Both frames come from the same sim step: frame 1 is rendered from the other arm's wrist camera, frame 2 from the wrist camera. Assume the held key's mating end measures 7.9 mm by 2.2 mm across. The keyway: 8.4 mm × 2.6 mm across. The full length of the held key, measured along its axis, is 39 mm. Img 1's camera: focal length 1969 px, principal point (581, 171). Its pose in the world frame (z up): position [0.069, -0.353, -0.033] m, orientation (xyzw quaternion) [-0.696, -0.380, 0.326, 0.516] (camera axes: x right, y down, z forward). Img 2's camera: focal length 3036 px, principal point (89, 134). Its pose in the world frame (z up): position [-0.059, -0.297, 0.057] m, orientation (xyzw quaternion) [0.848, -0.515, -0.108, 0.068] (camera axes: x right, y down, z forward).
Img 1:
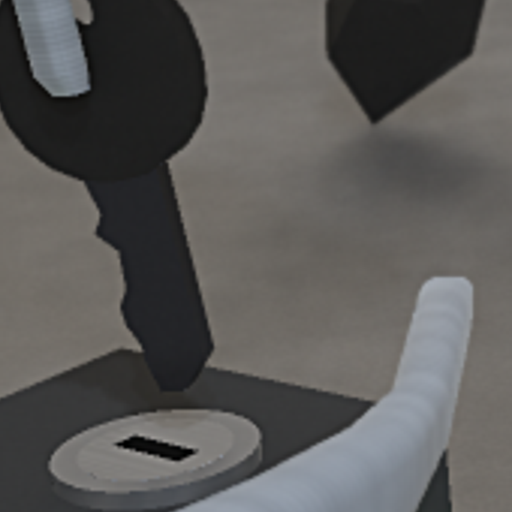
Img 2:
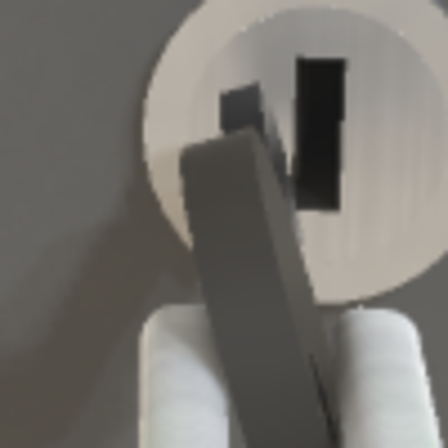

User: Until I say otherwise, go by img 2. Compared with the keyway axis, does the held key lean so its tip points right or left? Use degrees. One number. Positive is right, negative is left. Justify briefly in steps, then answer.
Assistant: Tip at (259, 140)
30 mm back along its center line: (281, 361)
If it were straight, that would be at (216, 304)
The difference has a component of 64.9 px right
At about 23.88 px/mm, that's 64.9 / 23.88 = 2.7 mm
Its rear end leans asin(2.7 / 30) = 5° that way, so its tip points left
Final answer: -5

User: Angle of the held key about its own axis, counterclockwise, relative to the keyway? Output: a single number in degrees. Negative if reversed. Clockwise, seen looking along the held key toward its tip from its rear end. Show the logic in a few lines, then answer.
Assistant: Across its tip, its midline runs from (239, 146) to (279, 134)
Matched to the keyway, that would run from (238, 139) to (280, 140)
So it's rolled about 18° counterclockwise
Final answer: 18

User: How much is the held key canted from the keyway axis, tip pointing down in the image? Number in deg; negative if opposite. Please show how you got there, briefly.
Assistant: Tip at (259, 140)
30 mm back along its center line: (281, 361)
If it were straight, that would be at (216, 304)
The difference has a component of 56.5 px down in the image
At about 22.89 px/mm, that's 56.5 / 22.89 = 2.5 mm
Its rear end leans asin(2.5 / 30) = 5° that way, so its tip points up in the image
Final answer: -5

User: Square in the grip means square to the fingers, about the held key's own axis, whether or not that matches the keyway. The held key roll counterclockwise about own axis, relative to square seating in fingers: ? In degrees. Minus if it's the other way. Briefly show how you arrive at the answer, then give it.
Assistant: Across its tip, its midline runs from (239, 146) to (279, 134)
Square in the fingers, that would run from (238, 139) to (280, 140)
So it's rolled about 18° counterclockwise
Final answer: 18

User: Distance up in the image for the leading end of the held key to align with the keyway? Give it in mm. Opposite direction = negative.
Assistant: -0.8

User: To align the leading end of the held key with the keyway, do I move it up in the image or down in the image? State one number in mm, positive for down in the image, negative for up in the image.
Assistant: 0.8
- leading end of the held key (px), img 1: (178, 386)
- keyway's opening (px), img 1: (155, 448)
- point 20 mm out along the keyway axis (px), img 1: (129, 235)
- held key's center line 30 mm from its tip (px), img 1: (95, 66)
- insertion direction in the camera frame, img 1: [0.06, 0.96, 0.26]
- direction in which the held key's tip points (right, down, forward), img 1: [0.18, 0.94, 0.28]
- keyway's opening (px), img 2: (318, 134)
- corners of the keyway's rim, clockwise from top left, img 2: (296, 56), (346, 58), (339, 212), (290, 209)
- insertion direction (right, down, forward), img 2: [0.11, -0.23, 0.97]
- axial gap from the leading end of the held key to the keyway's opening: 5.1 mm
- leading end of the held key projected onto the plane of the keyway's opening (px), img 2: (265, 118)
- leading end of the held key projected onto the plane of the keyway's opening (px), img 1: (184, 439)

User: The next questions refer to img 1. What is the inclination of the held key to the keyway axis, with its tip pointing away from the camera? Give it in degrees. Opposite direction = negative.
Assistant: 0
